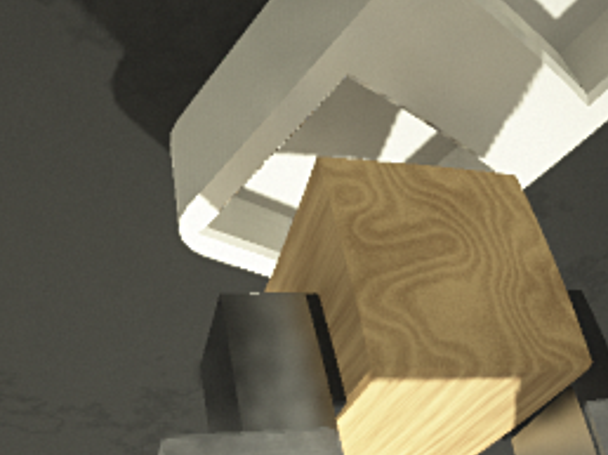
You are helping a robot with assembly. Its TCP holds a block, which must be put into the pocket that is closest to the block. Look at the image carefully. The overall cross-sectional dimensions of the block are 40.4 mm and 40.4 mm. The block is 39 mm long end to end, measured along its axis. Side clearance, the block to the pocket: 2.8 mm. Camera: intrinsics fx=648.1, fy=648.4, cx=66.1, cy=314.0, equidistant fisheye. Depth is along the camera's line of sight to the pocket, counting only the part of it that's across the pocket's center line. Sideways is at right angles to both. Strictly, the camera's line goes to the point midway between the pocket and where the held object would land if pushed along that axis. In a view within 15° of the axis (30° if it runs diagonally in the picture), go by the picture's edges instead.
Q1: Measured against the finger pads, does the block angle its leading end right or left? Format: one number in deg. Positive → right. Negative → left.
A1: +2
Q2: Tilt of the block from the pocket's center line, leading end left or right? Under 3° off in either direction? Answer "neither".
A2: neither
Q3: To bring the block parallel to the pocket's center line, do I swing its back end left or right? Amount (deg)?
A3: 0°
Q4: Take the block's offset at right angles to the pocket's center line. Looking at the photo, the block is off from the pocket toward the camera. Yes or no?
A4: Yes
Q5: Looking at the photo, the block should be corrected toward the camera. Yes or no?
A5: No
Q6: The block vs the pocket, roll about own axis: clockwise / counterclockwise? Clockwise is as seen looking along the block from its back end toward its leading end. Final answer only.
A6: Counterclockwise
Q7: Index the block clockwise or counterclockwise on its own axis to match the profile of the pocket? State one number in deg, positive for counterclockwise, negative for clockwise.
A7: -25
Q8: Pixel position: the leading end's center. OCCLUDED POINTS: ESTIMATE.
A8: [383, 234]
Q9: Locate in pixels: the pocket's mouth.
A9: [356, 202]
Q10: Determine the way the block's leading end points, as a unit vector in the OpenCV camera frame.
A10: [0.03, -0.85, 0.52]
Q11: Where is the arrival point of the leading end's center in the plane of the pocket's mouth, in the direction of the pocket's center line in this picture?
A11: [369, 190]
